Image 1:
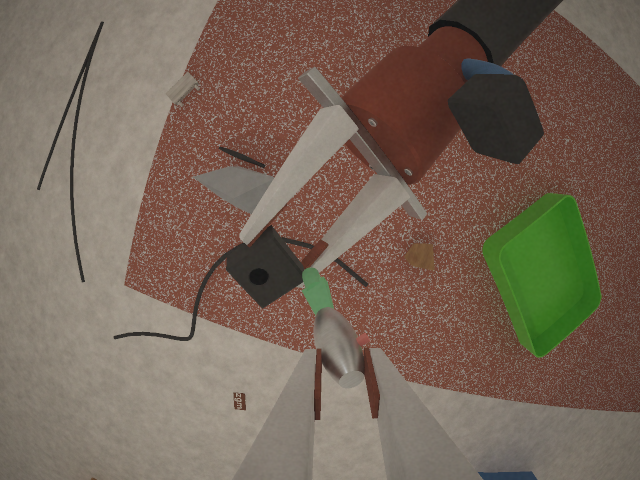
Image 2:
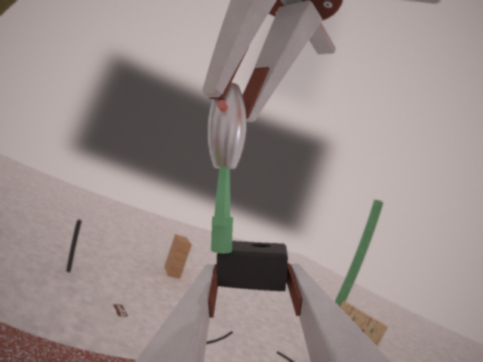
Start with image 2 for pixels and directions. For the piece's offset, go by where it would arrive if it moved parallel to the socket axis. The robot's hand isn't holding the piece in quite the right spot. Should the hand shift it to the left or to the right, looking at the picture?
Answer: It should shift it to the right.

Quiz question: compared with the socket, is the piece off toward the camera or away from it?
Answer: Toward it
